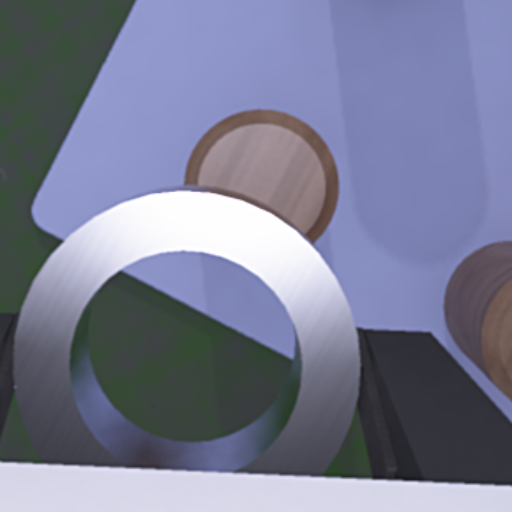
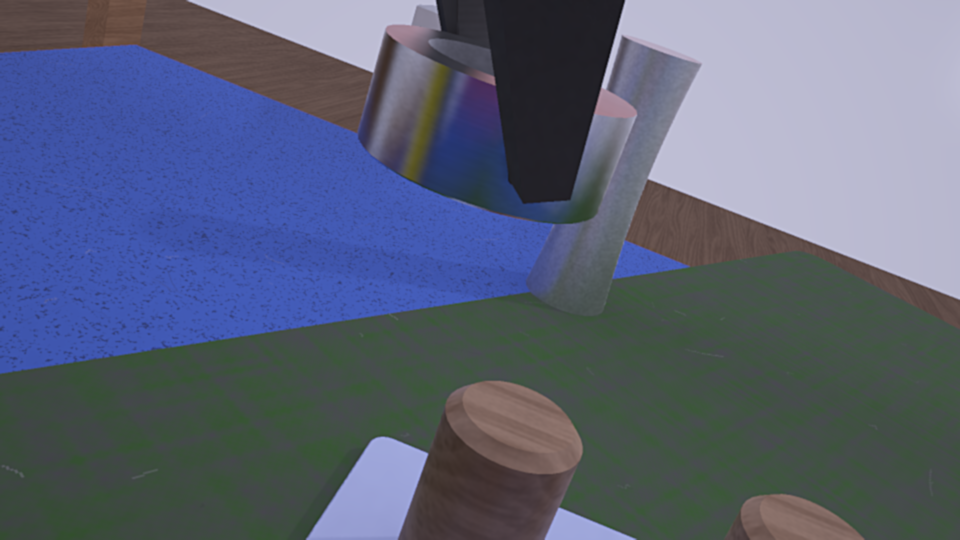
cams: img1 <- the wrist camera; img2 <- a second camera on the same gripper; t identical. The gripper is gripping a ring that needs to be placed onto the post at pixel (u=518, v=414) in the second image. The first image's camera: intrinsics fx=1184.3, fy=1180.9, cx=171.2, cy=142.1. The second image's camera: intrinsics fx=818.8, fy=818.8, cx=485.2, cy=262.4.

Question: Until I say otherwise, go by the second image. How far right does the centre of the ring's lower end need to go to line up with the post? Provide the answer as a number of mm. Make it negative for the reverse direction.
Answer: 16.9
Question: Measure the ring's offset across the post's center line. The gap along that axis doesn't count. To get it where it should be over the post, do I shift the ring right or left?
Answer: right
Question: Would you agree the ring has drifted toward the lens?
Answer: No
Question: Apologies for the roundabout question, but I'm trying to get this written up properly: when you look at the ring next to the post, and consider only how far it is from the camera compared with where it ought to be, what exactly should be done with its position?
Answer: Move it closer to the camera
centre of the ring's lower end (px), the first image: (190, 339)
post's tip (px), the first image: (261, 187)
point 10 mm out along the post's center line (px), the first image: (263, 191)
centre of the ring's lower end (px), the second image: (479, 169)
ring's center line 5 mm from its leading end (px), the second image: (491, 134)
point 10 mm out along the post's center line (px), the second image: (541, 357)
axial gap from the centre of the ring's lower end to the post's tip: 32.3 mm
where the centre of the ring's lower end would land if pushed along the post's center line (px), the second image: (412, 369)
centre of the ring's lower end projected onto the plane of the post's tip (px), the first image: (200, 295)
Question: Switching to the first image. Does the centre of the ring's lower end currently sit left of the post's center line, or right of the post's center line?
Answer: left
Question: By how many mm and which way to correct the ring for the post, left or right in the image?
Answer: 8.3 mm right
